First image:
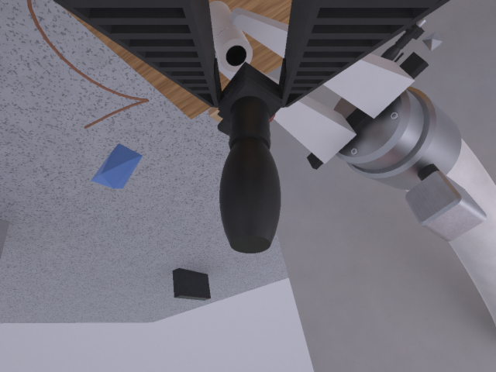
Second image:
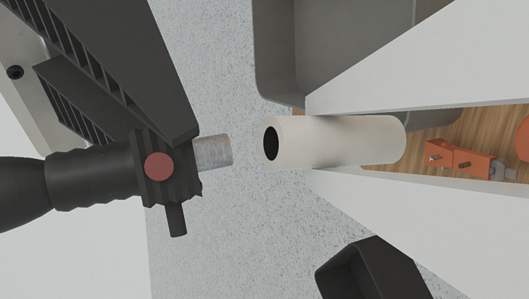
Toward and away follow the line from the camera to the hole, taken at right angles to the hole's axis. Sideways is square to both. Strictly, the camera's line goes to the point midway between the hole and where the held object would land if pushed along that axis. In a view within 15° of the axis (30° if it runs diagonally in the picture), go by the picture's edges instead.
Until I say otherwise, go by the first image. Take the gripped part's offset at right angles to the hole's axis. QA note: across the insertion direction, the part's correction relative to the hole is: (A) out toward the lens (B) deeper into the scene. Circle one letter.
A

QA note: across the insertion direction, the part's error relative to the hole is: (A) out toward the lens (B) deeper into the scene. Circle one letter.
B

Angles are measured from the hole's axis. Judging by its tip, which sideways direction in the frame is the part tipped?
Right

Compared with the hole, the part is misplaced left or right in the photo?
Right

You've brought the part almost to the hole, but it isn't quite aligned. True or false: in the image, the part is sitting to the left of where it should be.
False
